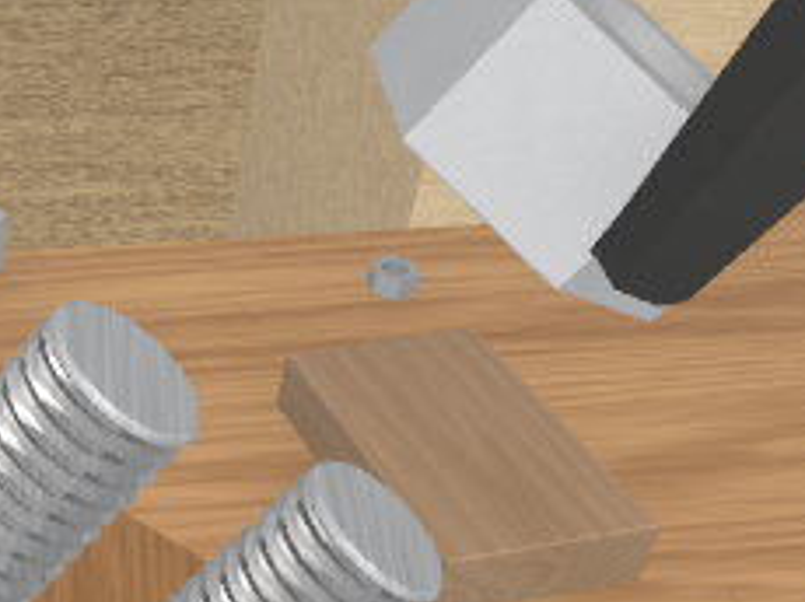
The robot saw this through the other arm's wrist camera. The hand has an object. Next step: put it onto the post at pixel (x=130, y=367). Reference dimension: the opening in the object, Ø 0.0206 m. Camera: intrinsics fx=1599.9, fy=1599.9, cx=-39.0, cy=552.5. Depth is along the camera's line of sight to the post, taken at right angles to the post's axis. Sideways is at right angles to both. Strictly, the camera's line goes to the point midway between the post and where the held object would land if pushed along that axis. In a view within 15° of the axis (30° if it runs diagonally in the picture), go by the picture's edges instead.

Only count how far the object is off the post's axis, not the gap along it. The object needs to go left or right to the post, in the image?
Left
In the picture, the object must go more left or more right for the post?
More left
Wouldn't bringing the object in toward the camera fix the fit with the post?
Yes
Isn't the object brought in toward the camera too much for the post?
No
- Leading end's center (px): [506, 185]
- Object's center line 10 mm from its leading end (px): [589, 105]
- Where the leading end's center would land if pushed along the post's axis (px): [256, 428]
